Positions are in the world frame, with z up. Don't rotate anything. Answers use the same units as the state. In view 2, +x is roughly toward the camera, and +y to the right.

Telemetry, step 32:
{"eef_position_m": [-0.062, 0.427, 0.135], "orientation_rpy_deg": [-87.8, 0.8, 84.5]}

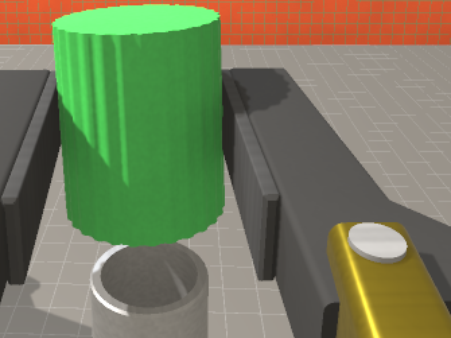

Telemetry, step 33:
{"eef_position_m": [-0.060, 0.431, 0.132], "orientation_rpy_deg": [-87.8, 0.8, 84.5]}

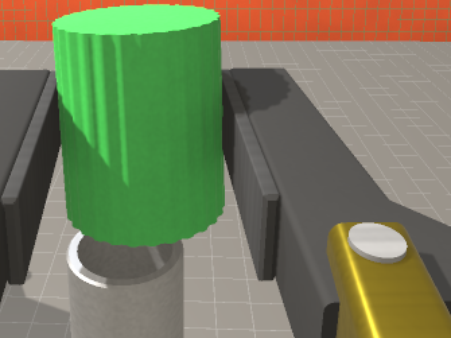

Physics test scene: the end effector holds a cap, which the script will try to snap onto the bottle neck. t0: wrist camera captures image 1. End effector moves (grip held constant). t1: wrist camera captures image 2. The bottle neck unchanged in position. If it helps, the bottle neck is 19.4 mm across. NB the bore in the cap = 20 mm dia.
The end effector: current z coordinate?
0.132 m
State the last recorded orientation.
[-87.8, 0.8, 84.5]
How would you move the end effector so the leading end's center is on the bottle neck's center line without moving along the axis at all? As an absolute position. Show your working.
Now at [-0.060, 0.431, 0.132]
Move by [0.000, -0.004, 0.000]
x: -0.060 + 0.000 = -0.060
y: 0.431 - 0.004 = 0.427
z: 0.132 + 0.000 = 0.132
Answer: [-0.060, 0.427, 0.132]
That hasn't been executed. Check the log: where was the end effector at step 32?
[-0.062, 0.427, 0.135]
